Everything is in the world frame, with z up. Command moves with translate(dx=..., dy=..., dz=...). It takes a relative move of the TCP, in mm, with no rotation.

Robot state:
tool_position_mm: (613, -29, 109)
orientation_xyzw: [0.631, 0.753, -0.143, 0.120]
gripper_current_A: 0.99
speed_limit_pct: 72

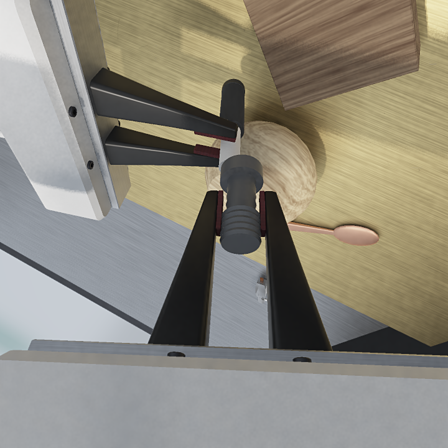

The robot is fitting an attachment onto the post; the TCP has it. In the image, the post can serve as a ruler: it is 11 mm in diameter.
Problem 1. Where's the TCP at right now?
(613, -29, 109)
